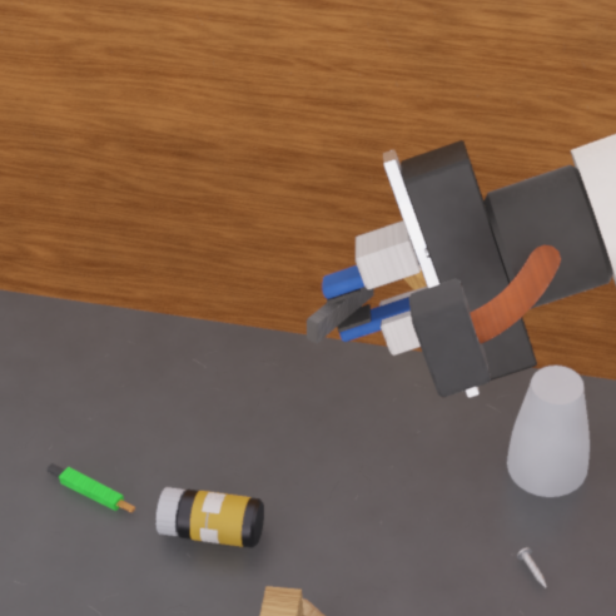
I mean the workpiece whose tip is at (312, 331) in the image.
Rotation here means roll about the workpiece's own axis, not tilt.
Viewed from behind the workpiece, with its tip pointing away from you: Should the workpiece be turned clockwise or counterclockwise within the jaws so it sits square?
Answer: clockwise
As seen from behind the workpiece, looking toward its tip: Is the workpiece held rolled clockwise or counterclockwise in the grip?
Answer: counterclockwise
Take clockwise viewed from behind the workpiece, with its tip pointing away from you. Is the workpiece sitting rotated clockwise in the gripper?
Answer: no
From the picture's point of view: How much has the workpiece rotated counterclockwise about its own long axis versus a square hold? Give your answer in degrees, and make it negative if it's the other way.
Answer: -28
